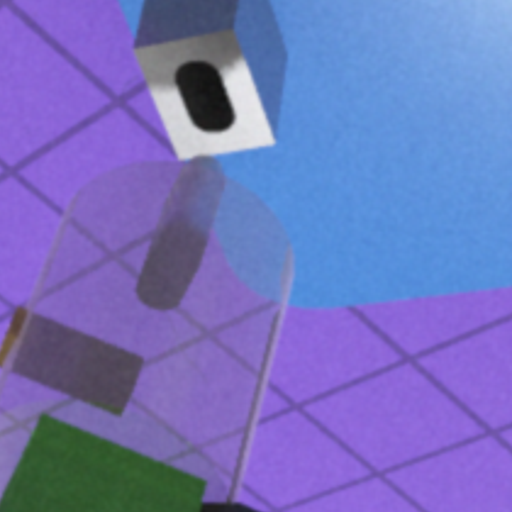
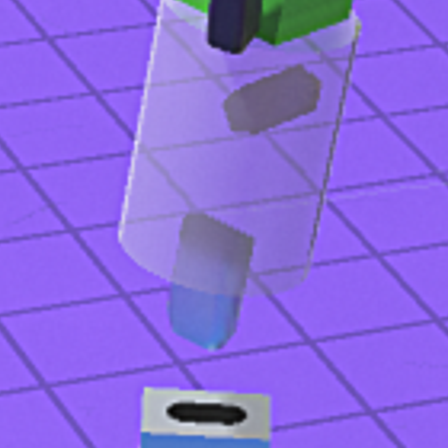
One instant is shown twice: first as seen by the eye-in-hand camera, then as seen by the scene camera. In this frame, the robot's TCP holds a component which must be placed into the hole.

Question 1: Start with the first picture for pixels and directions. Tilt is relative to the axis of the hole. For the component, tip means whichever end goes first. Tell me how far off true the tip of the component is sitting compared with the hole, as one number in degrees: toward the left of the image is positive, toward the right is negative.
-5°
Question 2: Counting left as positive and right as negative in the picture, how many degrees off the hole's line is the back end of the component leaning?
5°
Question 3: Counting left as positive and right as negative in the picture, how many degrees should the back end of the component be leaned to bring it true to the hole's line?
-5°
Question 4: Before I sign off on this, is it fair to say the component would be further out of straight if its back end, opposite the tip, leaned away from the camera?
No
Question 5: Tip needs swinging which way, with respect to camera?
Toward the camera.
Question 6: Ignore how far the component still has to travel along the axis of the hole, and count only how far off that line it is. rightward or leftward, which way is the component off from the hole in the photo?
rightward
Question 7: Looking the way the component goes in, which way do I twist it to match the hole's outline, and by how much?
Counterclockwise, 38°
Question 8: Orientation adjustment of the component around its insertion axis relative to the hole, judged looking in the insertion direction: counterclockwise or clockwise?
counterclockwise
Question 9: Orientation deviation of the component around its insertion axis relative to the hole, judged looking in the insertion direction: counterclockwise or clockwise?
clockwise
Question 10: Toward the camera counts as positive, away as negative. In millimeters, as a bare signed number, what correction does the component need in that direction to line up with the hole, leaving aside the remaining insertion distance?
1.7
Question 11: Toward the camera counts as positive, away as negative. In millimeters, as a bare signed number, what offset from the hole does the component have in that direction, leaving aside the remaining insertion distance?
-1.7
